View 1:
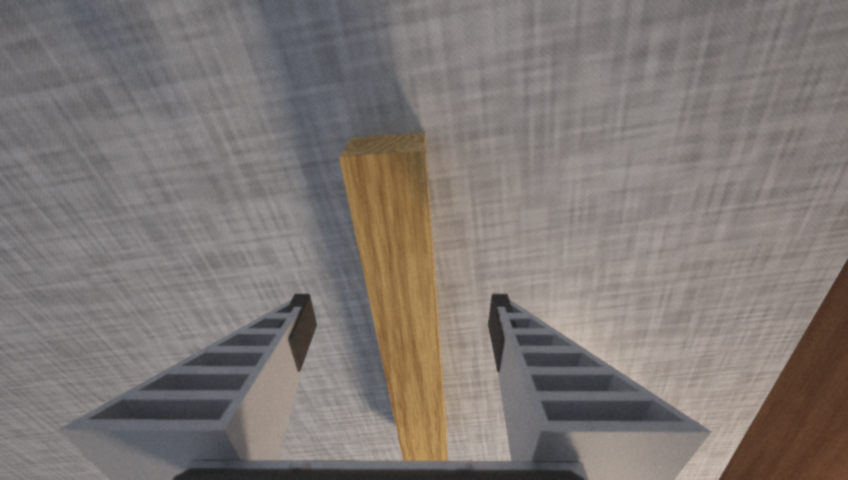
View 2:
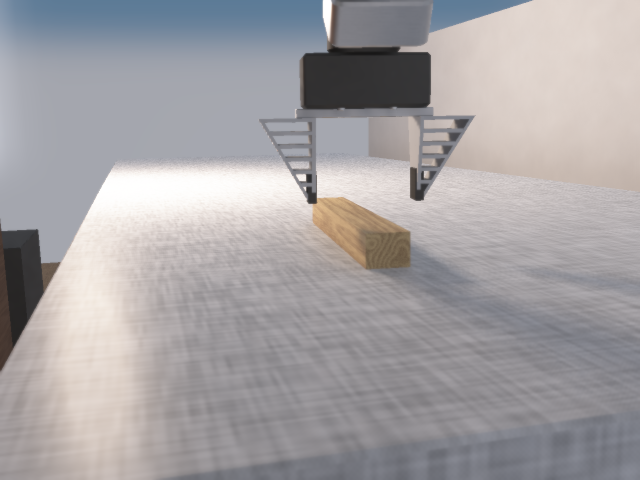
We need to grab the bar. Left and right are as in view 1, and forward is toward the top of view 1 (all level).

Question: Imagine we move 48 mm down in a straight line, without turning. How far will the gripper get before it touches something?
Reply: About 35 mm
